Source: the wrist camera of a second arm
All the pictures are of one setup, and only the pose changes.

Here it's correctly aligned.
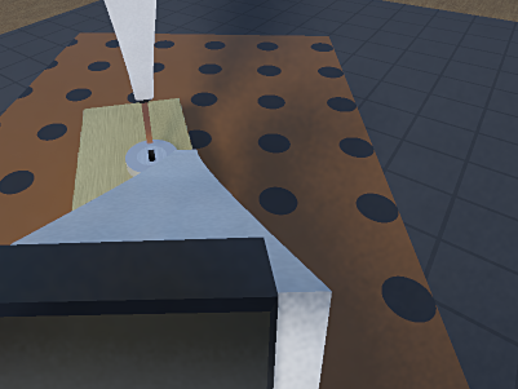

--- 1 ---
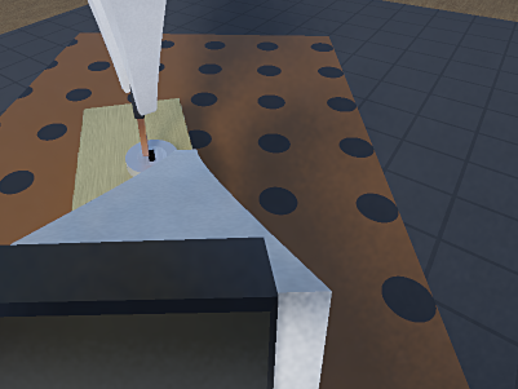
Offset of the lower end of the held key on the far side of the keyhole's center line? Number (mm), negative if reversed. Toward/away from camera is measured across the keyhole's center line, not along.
1.0
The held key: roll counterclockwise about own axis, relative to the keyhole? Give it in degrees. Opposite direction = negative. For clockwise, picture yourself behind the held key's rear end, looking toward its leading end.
-3
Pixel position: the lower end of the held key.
(146, 154)

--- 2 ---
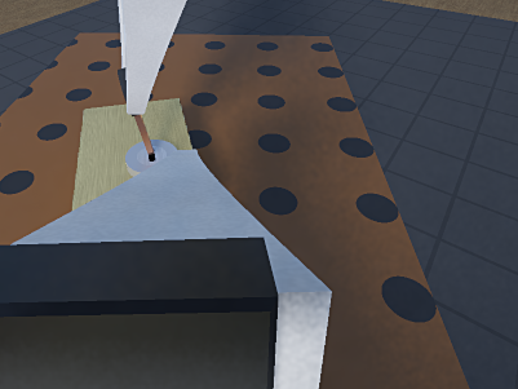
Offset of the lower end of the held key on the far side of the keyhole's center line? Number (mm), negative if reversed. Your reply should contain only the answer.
1.5
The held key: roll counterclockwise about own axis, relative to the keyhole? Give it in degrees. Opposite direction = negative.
3
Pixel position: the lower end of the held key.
(151, 152)
